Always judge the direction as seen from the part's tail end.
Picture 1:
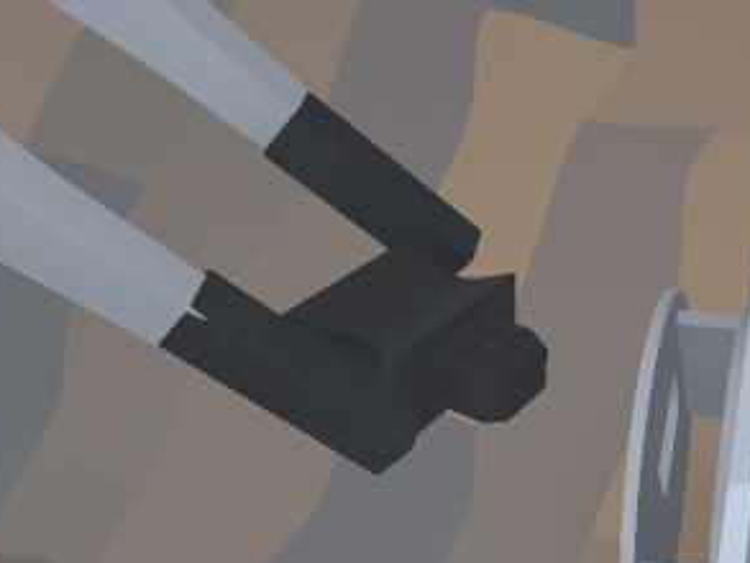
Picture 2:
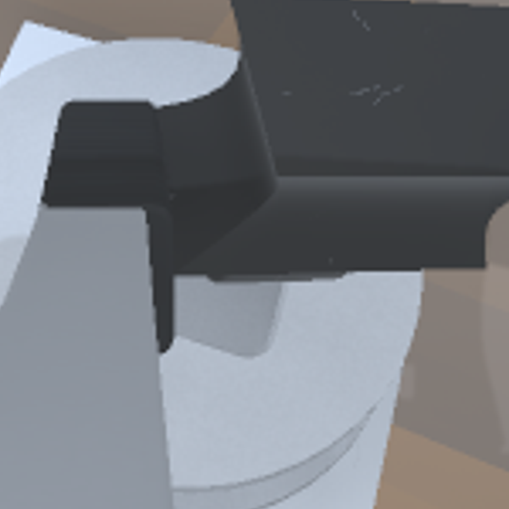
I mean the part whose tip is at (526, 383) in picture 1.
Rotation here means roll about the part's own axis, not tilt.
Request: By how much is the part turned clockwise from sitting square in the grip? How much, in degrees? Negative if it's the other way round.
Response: -10

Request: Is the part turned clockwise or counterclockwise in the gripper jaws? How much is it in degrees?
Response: counterclockwise, 10 deg
